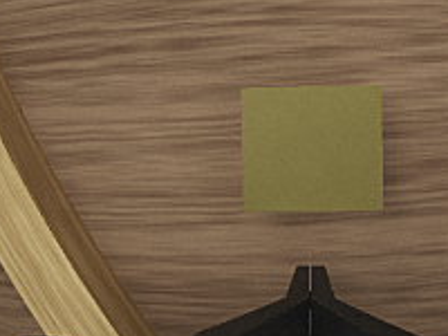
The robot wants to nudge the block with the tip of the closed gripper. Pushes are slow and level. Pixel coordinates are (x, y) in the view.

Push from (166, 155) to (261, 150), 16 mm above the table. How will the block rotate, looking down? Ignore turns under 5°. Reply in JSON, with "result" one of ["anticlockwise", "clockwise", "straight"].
{"result": "straight"}

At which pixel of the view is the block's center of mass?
(312, 146)

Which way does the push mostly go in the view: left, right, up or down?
right
